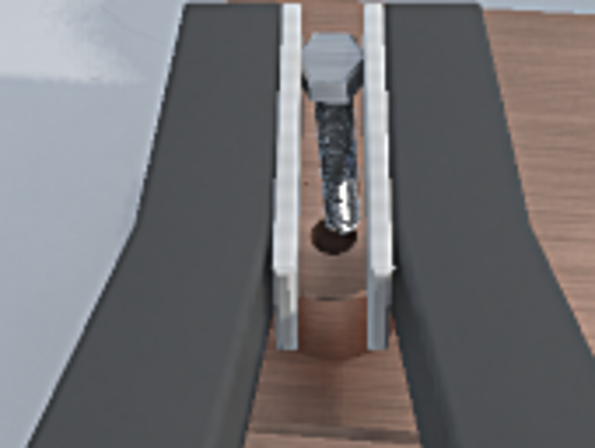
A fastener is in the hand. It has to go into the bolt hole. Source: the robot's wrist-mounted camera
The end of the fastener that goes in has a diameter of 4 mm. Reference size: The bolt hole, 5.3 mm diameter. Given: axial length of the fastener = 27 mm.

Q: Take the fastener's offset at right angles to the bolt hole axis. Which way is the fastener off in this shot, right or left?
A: It's off to the right.

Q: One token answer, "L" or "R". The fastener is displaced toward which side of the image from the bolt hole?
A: R

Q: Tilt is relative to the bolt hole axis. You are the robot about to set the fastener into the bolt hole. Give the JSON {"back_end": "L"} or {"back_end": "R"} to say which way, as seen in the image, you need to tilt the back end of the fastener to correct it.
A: {"back_end": "R"}

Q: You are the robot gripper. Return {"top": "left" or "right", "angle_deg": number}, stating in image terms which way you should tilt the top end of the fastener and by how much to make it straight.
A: {"top": "right", "angle_deg": 3}
